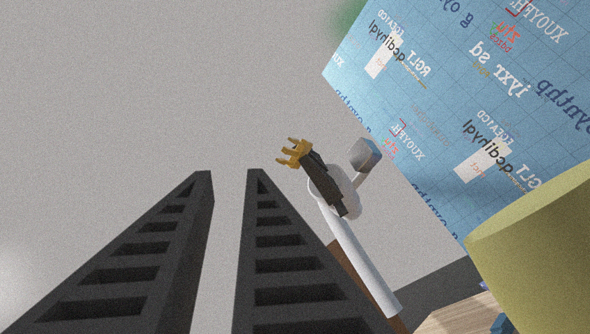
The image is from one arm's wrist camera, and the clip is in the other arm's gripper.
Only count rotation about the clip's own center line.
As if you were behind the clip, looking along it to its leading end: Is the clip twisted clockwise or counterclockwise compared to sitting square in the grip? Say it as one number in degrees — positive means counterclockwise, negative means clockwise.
-20
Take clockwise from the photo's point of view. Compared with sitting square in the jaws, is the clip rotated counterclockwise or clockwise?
Counterclockwise
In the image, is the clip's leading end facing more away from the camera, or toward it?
Toward
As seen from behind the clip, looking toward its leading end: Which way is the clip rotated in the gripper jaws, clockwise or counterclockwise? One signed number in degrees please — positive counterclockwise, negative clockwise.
-20
